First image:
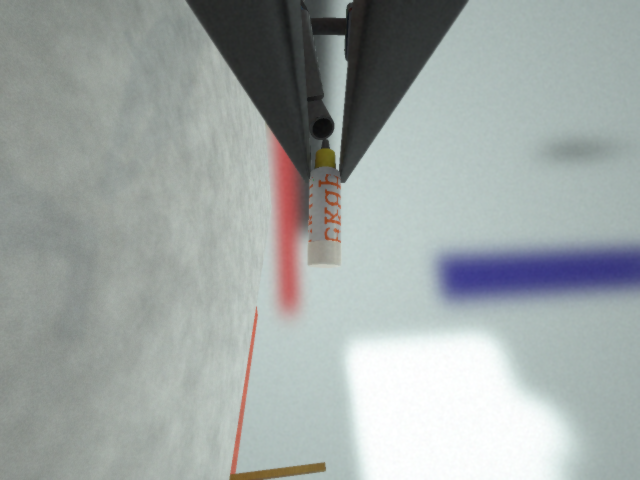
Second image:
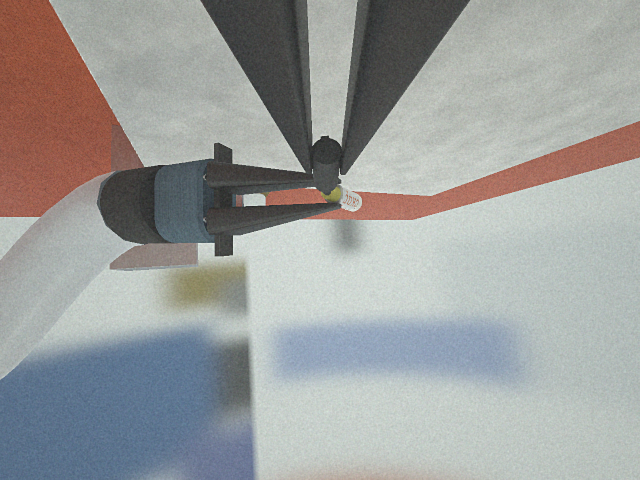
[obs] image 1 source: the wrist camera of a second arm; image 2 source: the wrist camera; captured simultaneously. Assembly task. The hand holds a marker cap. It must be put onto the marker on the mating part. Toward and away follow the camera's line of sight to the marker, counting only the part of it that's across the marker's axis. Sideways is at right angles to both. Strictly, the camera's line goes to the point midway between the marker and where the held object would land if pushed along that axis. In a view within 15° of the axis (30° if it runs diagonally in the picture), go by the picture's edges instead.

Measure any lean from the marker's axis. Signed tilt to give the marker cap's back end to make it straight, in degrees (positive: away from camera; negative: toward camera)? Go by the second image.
+15.5°
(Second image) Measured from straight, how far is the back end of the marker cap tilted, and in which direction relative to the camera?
15.5°, toward the camera
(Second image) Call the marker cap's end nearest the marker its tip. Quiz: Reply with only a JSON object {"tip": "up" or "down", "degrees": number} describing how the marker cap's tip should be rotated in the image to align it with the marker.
{"tip": "up", "degrees": 24.7}
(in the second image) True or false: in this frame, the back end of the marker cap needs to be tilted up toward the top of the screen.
False
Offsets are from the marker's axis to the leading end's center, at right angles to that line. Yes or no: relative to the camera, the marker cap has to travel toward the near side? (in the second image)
No
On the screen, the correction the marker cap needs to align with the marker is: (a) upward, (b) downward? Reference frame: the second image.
(b) downward
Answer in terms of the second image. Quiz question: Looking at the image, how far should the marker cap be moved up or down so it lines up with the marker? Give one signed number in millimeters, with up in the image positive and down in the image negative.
-5.4 mm
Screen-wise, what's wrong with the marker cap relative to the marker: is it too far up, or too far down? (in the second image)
It's too far up on the screen.
